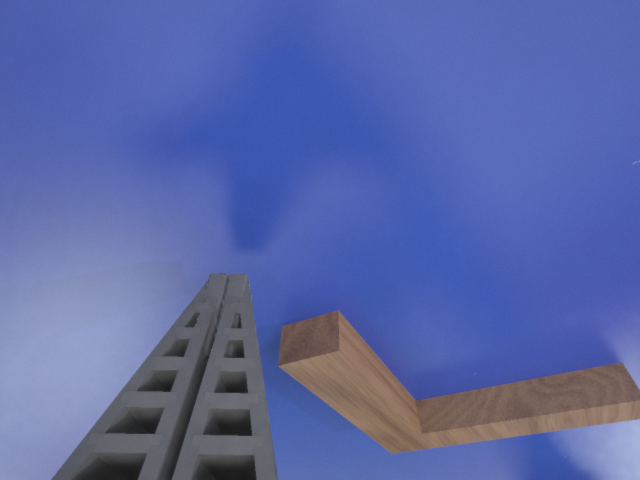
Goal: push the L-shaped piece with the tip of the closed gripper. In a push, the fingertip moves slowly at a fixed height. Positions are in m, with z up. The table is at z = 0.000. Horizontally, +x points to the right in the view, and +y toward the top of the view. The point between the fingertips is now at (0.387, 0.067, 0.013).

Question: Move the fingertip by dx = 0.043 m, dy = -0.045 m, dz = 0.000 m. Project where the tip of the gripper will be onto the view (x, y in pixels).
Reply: (353, 358)

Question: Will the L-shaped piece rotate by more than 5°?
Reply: No

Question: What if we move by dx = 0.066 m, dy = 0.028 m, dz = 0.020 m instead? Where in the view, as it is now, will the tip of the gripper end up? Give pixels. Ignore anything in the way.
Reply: (476, 286)

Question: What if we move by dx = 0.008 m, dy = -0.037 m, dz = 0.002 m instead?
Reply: (267, 352)

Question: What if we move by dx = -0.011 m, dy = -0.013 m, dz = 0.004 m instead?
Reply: (204, 322)
